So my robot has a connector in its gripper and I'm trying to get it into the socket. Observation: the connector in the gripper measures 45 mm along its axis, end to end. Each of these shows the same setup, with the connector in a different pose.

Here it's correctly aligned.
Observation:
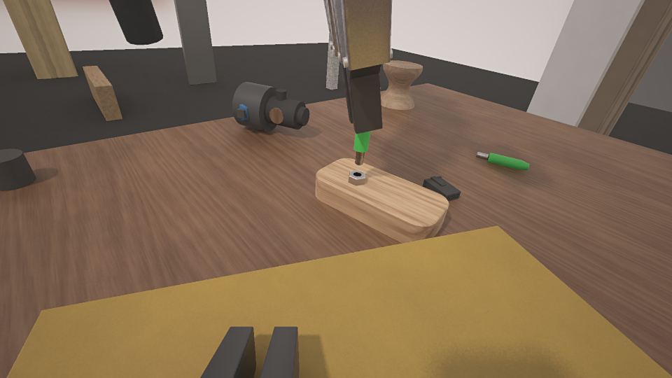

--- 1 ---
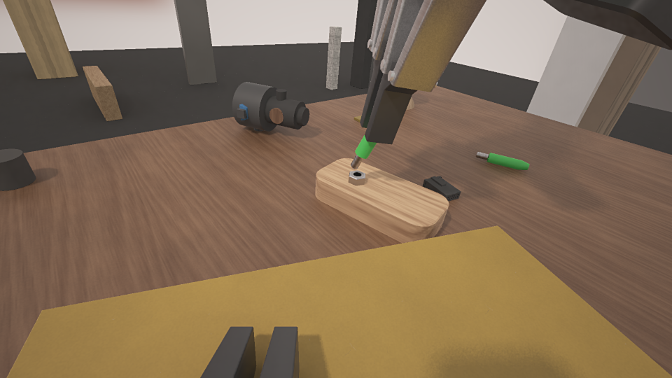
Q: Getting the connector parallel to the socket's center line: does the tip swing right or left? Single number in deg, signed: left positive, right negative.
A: -21
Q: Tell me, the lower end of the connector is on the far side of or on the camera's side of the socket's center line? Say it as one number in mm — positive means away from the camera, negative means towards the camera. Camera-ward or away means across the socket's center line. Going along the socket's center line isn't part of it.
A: -1.7
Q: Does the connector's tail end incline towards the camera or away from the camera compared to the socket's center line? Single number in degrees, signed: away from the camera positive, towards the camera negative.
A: -2
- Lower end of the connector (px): (353, 167)
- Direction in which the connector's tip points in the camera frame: [-0.42, 0.71, 0.56]

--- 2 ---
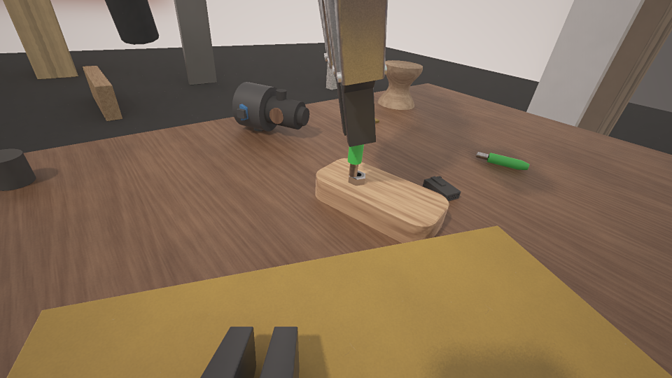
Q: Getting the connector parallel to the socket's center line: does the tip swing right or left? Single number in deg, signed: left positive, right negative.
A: 0
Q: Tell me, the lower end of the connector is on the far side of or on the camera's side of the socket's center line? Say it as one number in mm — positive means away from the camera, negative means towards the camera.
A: -5.7
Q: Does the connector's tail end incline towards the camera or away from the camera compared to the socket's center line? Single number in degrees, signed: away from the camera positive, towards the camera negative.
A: 0
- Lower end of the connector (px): (352, 176)
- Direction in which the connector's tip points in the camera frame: [-0.08, 0.84, 0.54]

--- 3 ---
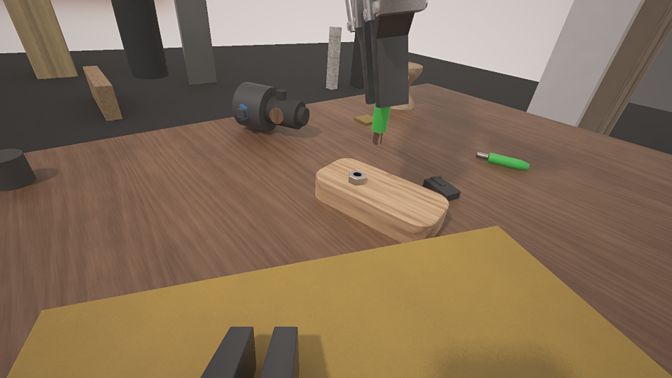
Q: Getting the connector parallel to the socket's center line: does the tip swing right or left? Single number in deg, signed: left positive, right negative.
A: 0
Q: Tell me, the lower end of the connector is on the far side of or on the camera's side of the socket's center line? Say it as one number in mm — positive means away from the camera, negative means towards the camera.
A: -0.9
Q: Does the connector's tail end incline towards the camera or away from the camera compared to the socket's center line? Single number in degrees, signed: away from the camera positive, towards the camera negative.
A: -13
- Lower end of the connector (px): (376, 143)
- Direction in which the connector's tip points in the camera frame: [-0.04, 0.69, 0.72]

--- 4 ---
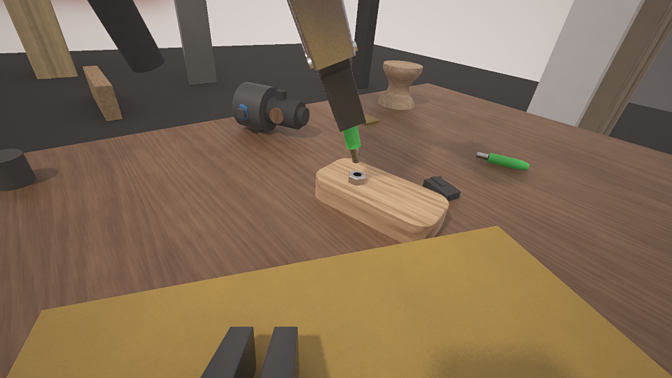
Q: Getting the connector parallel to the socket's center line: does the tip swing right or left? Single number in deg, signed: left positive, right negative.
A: 17
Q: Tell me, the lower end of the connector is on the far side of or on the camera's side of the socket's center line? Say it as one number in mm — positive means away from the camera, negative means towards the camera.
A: -4.7
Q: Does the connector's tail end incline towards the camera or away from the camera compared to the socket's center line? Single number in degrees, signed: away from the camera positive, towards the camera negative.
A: 1
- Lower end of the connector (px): (356, 162)
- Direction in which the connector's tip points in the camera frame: [0.21, 0.85, 0.48]

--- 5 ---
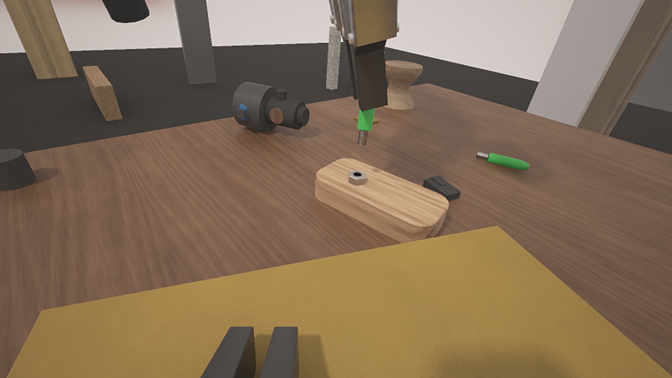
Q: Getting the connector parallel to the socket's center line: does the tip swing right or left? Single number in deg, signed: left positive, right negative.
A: -2
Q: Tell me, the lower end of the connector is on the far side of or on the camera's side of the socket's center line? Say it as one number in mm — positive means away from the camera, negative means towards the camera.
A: 1.4
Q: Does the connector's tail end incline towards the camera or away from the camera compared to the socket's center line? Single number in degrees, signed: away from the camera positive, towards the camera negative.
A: 9
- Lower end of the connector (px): (361, 145)
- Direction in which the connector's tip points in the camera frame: [-0.12, 0.90, 0.41]
